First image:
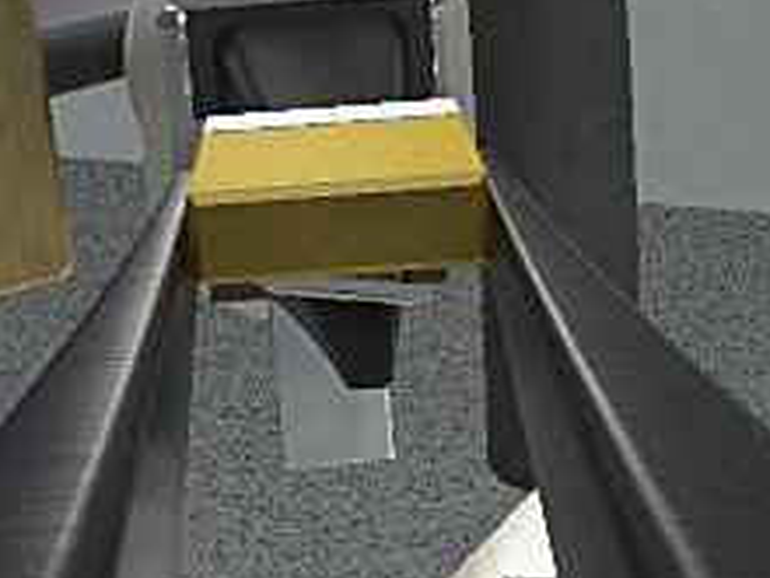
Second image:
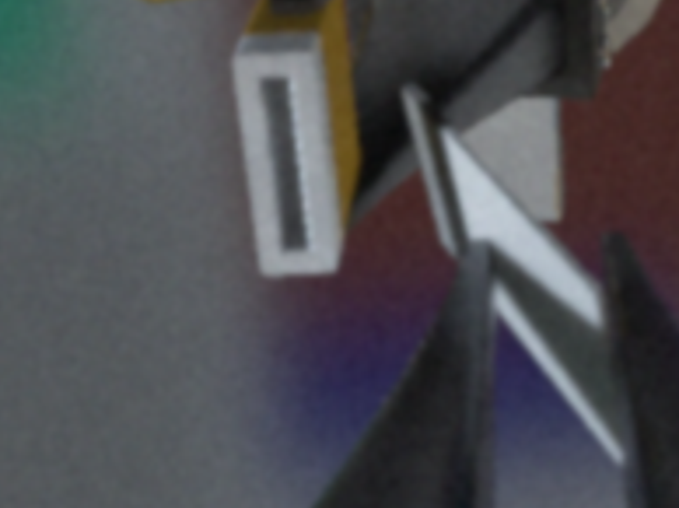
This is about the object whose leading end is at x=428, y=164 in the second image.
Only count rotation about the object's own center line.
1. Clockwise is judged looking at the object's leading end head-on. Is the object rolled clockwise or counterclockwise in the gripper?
clockwise
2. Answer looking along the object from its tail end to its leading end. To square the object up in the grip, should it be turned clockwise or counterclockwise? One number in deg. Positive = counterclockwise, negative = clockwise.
-9
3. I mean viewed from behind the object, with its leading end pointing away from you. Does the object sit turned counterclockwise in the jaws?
yes
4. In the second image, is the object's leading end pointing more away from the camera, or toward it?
away
